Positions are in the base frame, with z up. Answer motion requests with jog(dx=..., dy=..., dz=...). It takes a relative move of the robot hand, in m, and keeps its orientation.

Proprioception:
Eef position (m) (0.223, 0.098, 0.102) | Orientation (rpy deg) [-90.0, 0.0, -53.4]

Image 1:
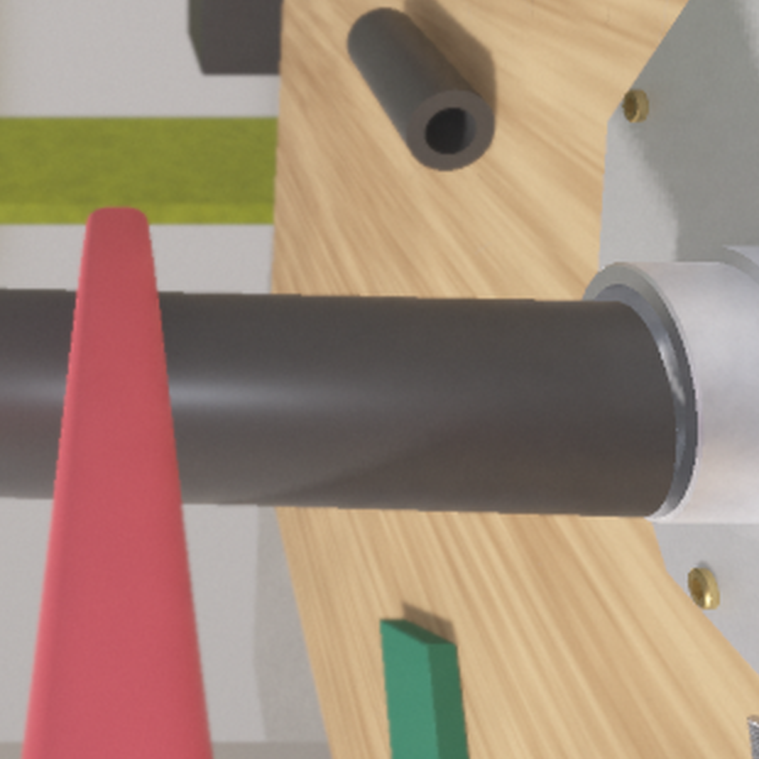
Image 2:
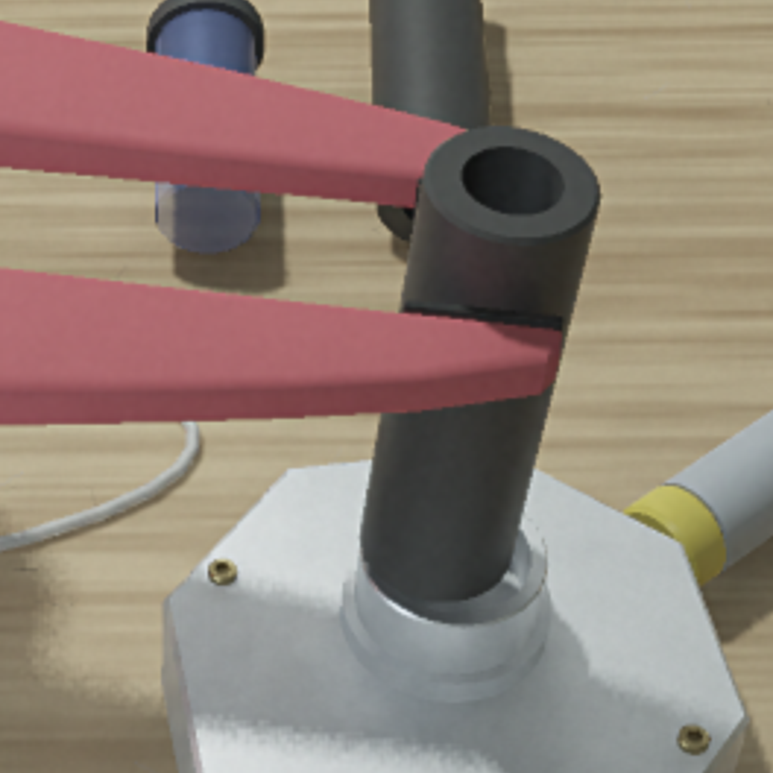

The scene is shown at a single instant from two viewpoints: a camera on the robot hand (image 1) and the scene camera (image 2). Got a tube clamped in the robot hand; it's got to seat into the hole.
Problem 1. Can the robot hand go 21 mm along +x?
jog(dx=0.021, dy=0.000, dz=0.000)

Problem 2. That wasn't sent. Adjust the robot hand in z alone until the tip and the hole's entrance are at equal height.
jog(dx=0.000, dy=0.000, dz=-0.002)
